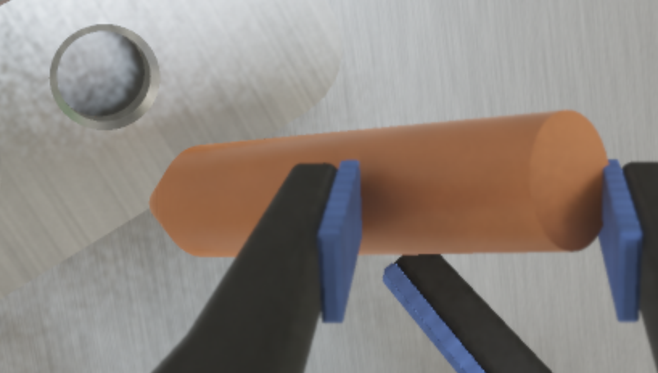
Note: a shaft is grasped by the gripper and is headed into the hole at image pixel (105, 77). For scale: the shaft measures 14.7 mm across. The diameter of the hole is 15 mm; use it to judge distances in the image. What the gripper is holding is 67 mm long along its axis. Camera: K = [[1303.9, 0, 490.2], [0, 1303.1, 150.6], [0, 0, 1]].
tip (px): (162, 203)
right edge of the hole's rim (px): (152, 75)
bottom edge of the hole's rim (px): (108, 122)
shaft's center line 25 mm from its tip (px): (291, 196)
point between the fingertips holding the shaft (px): (479, 198)
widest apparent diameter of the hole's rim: 94 px
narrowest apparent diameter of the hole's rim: 90 px
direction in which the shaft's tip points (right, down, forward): [-0.79, 0.06, 0.61]

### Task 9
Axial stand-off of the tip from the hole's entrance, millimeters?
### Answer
Hard to tell from nearly end-on: about 32 to 56 mm. A side view would help.
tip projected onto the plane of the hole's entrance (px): (112, 148)
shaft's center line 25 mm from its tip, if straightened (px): (201, 245)

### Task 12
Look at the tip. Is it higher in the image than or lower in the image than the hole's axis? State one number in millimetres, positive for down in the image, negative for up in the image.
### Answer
11.9

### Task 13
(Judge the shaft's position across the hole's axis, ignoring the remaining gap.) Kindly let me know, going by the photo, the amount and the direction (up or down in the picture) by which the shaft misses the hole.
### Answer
Down, 11.9 mm

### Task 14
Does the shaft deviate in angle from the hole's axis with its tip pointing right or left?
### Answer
left

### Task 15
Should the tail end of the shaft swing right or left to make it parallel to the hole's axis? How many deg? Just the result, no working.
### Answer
28 degrees left

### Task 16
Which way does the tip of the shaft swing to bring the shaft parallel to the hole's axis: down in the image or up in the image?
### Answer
up

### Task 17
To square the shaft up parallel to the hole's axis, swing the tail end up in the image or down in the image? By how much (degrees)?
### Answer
10 degrees down
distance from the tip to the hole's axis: 11.9 mm
